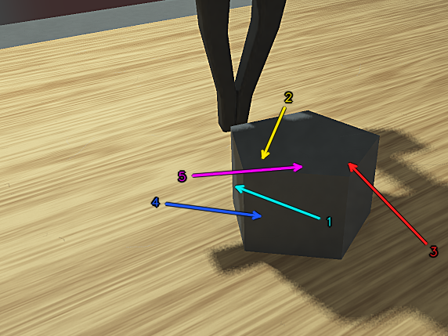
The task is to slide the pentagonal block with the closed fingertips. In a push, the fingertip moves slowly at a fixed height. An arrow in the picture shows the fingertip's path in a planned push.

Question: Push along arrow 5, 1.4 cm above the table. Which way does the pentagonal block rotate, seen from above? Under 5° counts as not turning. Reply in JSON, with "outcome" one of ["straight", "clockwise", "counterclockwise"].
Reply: {"outcome": "clockwise"}
